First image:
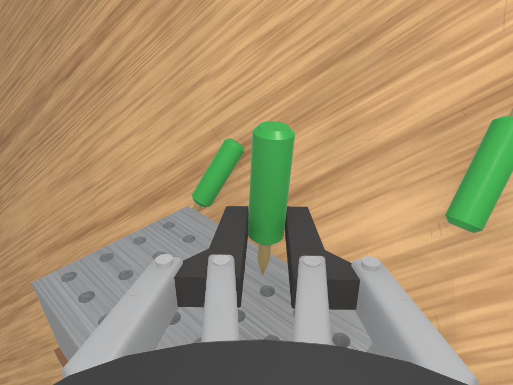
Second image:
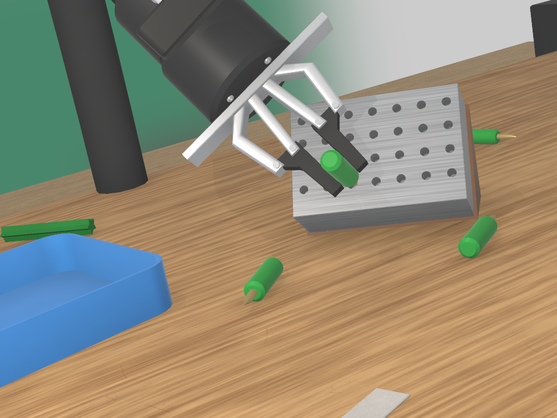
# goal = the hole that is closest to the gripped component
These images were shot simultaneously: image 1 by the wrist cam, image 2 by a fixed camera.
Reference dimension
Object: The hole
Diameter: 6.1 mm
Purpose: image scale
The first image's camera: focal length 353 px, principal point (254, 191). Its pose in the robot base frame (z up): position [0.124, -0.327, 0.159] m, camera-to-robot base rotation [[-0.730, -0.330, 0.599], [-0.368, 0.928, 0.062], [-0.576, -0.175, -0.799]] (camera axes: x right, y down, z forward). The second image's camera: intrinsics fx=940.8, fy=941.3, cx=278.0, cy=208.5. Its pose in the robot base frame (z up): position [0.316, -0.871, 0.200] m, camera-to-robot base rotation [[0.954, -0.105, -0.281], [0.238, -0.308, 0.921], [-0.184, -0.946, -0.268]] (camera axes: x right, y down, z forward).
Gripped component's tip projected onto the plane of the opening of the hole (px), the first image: (262, 282)
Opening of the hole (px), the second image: (351, 184)
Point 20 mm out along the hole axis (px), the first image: (267, 250)
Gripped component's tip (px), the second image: (356, 184)
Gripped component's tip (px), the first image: (262, 274)
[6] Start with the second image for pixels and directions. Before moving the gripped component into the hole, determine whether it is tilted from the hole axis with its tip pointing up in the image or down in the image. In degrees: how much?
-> Up, 2°
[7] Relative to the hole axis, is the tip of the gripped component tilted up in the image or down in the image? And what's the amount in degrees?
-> Up, 2°
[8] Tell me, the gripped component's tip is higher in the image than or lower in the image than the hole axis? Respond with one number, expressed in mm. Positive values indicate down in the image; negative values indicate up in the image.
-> 2.0
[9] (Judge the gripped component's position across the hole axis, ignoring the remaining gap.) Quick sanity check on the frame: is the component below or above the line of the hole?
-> Below
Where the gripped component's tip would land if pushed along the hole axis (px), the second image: (358, 186)
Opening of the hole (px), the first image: (267, 291)
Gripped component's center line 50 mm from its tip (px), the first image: (271, 157)
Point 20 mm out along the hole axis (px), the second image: (344, 175)
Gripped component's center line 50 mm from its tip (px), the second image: (334, 164)
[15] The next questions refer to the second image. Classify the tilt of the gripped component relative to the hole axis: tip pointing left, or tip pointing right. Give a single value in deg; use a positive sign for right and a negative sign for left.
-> 3
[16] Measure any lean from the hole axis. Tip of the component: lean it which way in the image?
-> Left
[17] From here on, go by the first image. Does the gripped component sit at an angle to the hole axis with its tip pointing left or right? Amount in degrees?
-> Left, 4°
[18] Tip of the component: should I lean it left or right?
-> Right.
